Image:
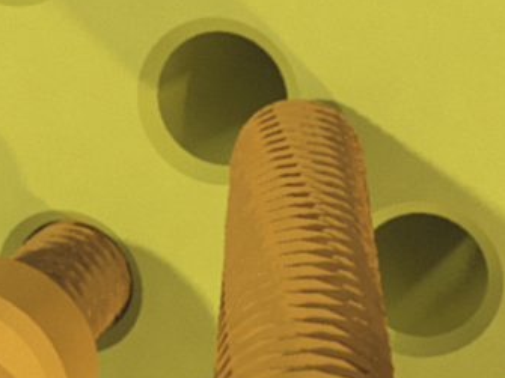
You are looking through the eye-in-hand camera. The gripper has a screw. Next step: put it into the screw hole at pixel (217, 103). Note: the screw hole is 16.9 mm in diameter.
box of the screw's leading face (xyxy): [236, 101, 357, 214]
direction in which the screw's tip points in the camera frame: [0.03, -0.52, 0.86]
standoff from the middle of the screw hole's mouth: 4.2 mm
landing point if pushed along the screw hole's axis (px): (304, 149)
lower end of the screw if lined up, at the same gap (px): (208, 112)
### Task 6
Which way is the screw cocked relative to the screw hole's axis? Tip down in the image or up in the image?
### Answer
up
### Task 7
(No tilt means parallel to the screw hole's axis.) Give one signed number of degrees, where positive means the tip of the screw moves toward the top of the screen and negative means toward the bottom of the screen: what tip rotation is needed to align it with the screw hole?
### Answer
-6
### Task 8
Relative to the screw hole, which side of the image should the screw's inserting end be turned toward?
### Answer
Right
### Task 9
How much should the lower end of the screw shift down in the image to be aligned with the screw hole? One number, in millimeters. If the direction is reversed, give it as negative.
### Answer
-5.0
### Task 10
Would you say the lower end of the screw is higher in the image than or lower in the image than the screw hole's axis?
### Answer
lower
